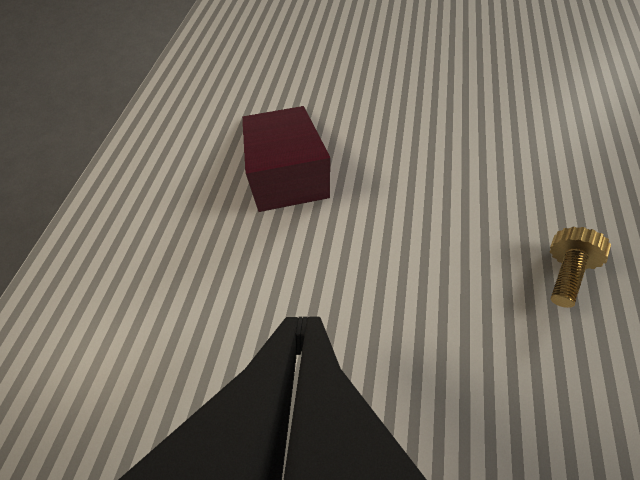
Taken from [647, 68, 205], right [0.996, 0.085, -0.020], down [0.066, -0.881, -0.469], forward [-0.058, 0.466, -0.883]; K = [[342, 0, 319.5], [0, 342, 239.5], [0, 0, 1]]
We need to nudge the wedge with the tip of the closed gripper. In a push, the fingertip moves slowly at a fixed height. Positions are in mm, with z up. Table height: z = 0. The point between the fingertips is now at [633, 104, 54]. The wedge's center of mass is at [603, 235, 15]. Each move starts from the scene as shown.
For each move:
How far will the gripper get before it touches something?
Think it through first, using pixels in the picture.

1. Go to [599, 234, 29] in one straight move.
Path of the gripper's tip: [303, 325] to [276, 142]
Height above the table: 54 mm to 29 mm
After 98 mm, a finger hits the wedge at [269, 172].
Answer: About 98 mm

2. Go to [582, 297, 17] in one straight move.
Path of the gripper's tip: [303, 325] to [268, 94]
Height above the table: 54 mm to 17 mm
After 99 mm, a finger hits the wedge at [268, 172].
Answer: About 99 mm
